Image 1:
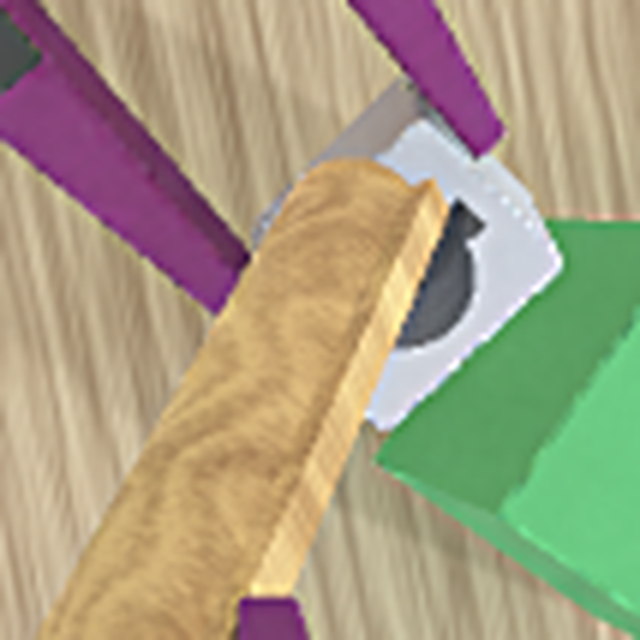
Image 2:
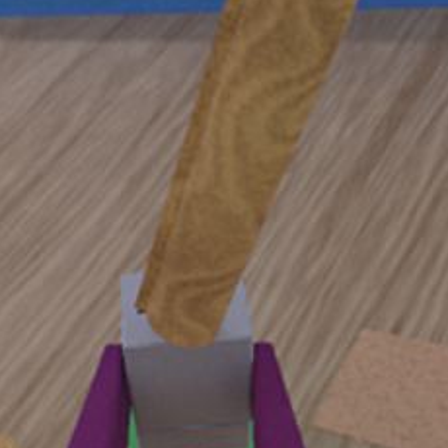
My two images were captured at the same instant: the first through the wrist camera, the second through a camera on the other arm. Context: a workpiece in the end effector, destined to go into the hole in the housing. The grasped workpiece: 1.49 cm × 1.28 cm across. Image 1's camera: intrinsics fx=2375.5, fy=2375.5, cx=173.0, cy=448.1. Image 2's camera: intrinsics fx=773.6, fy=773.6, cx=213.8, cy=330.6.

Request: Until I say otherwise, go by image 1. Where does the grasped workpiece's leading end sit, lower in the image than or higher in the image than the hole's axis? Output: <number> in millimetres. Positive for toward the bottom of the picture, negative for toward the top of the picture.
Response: -5.3
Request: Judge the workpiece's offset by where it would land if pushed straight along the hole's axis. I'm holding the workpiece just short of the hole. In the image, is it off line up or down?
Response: up
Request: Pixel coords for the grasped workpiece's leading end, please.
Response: [354, 225]
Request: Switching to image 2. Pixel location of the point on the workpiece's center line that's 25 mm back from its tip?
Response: [225, 204]
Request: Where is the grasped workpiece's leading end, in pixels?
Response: [182, 319]
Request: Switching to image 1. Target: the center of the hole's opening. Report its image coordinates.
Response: [403, 278]
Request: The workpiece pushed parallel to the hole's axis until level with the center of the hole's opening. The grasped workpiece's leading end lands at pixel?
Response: [354, 219]
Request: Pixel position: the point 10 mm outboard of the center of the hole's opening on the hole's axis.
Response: [407, 302]
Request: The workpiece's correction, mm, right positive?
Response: 4.5 mm
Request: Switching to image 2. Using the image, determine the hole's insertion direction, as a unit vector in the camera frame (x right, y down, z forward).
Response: [0.02, 0.68, 0.73]
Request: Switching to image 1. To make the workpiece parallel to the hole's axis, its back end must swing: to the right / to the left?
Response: right
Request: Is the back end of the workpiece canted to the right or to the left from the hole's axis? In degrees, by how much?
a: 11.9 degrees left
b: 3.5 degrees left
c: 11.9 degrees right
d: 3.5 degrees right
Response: a
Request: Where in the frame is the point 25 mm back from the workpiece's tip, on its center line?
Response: [294, 347]
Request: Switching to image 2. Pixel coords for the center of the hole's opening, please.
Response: [184, 303]
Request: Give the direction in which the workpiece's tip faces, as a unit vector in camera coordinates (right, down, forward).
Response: [-0.28, 0.68, 0.68]
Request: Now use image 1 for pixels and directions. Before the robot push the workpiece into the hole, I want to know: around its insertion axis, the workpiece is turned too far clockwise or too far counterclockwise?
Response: Too far clockwise
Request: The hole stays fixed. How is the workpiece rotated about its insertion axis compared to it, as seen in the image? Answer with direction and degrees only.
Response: clockwise 20.4 degrees
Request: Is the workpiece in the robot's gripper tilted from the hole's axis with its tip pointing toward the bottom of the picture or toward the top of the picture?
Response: up
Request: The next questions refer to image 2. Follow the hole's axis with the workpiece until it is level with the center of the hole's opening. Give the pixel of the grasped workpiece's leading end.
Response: [183, 331]
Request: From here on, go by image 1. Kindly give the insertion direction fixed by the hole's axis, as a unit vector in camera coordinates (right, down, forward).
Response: [0.05, -0.27, 0.96]
